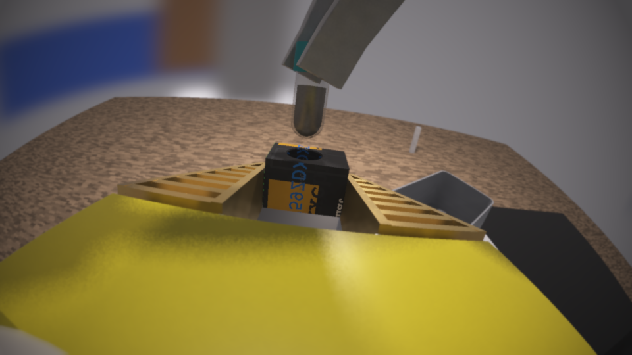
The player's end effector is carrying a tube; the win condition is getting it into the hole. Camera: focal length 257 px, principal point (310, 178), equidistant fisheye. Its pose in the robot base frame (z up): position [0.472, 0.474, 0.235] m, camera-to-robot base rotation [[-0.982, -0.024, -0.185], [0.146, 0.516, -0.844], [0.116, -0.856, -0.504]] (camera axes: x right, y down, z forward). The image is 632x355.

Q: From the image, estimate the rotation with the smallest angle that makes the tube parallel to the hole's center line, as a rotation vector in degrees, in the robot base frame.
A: [0, 0, 0]

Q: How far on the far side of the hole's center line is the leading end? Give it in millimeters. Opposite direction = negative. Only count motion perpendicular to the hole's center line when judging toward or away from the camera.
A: -0.3

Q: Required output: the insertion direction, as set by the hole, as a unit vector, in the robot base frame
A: [0.03, 0.11, -0.99]

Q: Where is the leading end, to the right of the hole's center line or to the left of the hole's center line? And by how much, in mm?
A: left, 0.4 mm

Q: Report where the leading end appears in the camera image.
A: (305, 137)

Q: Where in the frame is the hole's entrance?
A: (304, 153)

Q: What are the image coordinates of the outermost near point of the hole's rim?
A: (303, 159)

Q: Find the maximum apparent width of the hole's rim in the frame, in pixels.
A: 35 px

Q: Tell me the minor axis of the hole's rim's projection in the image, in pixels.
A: 11 px

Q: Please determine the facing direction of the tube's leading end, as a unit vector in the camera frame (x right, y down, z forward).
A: [-0.12, 0.91, 0.40]

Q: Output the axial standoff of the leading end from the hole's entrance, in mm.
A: 7.6 mm

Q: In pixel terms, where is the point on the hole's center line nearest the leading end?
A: (306, 137)

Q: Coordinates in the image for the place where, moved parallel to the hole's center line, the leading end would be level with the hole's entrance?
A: (303, 153)
